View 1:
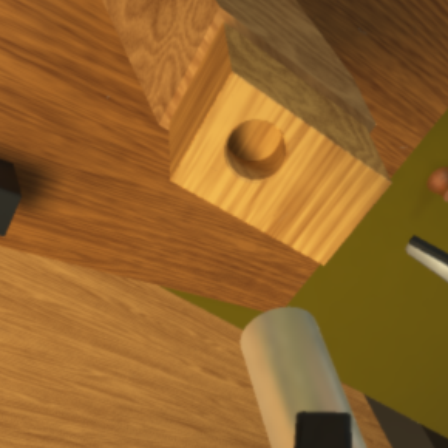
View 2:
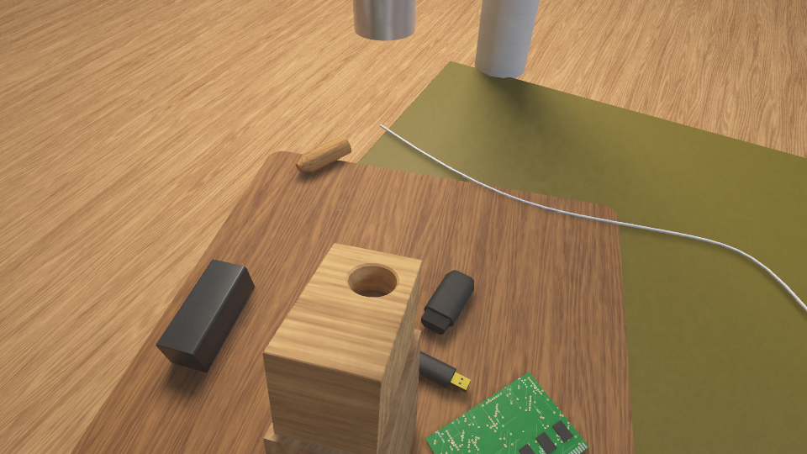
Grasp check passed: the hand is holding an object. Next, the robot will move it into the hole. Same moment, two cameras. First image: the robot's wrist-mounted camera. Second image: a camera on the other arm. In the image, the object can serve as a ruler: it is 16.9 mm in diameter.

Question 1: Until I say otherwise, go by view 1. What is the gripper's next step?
Tilt the object's back end 7° left and 8° toward the camera, pivoting on its tip. Shift the object 3 mm right and 2 mm away from the camera. Then push it straight in.
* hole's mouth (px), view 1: [256, 152]
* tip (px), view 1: [279, 336]
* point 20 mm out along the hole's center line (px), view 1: [263, 186]
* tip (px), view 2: [384, 29]
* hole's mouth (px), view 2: [372, 279]
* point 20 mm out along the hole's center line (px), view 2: [374, 234]
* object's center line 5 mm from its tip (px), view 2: [384, 10]
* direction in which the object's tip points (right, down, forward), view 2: [-0.01, 0.74, 0.68]
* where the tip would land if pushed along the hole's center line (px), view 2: [374, 273]
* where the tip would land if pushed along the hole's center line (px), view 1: [245, 147]
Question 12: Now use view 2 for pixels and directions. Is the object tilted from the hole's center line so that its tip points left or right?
right
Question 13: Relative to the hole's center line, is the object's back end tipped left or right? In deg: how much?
left, 3°
